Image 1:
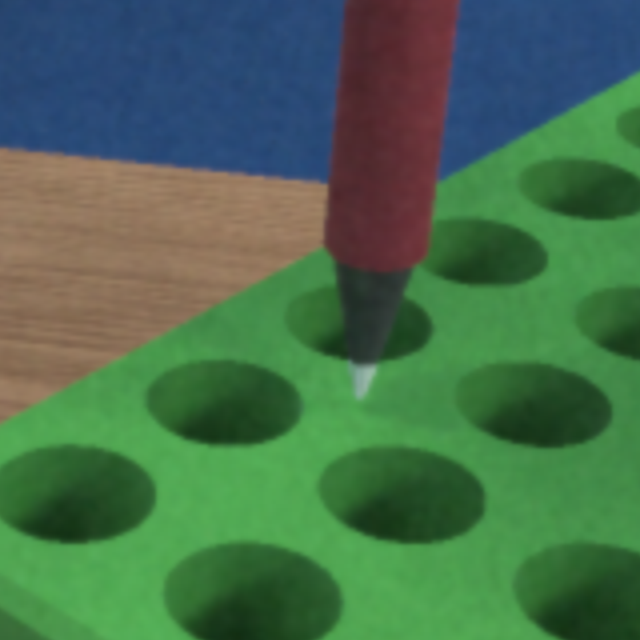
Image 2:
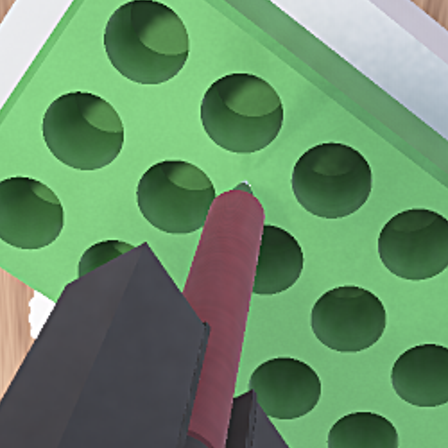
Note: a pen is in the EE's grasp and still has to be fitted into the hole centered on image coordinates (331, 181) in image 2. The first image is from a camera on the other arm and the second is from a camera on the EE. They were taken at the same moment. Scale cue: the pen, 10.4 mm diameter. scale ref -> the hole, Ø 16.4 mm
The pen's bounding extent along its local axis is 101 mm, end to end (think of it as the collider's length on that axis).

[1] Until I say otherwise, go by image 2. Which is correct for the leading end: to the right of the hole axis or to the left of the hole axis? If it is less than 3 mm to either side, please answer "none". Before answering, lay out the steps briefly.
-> Leading end at (245, 182), hole at (331, 181)
Gap along the axis ≈ 1.7 mm
Pushed straight in, it lands at (245, 179)
Its miss has a component of 85.5 px to the left
Scale that way ≈ 4.93 px/mm
Offset = 85.5 / 4.93 = 17.3 mm
Answer: left
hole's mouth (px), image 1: (358, 322)
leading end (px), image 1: (359, 395)
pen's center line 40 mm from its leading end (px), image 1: (398, 33)
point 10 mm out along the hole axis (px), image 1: (366, 242)
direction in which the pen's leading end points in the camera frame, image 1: [-0.02, 0.84, 0.54]
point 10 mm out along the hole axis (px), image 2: (331, 199)
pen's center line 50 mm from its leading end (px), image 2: (216, 298)
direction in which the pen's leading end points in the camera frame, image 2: [0.03, -0.40, 0.92]
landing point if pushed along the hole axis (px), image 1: (358, 409)
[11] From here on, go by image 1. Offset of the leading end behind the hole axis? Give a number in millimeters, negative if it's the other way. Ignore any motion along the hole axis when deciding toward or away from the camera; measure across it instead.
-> -17.4
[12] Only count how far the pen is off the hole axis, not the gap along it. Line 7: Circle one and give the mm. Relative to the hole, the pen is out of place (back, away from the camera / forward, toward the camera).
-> Forward, toward the camera, 17.4 mm
